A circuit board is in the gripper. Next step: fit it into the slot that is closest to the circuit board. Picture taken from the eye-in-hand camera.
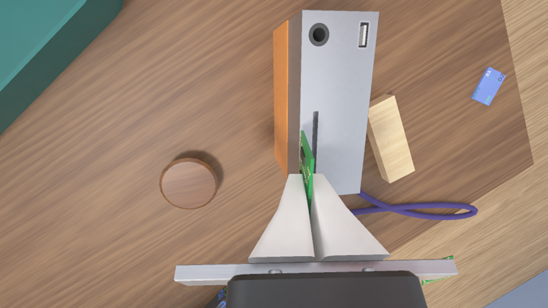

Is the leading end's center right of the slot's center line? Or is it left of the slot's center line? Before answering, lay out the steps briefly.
Leading end at (300, 163), slot at (314, 147)
Gap along the axis ≈ 3.7 mm
Pushed straight in, it lands at (298, 161)
Its miss has a component of 15.1 px left
Scale that way ≈ 1.61 px/mm
Offset = 15.1 / 1.61 = 9.4 mm
Answer: left
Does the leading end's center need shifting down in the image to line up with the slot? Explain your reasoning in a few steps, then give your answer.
Leading end at (300, 163), slot at (314, 147)
Gap along the axis ≈ 3.7 mm
Pushed straight in, it lands at (298, 161)
Its miss has a component of 13.1 px down in the image
Scale that way ≈ 1.57 px/mm
Offset = 13.1 / 1.57 = 8.3 mm
Answer: no
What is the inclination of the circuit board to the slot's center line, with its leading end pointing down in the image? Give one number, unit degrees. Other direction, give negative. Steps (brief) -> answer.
Leading end at (300, 163)
30 mm back along its center line: (307, 192)
If it were straight, that would be at (316, 185)
The difference has a component of 6.7 px down in the image
At about 1.87 px/mm, that's 6.7 / 1.87 = 3.6 mm
Its rear end leans asin(3.6 / 30) = 7° that way, so its leading end points up in the image
Answer: -7
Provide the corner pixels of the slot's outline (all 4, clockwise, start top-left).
(313, 111), (318, 111), (315, 180), (310, 181)
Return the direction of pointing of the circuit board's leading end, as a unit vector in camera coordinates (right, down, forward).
[-0.03, -0.43, 0.90]
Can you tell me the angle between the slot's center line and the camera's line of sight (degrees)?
25
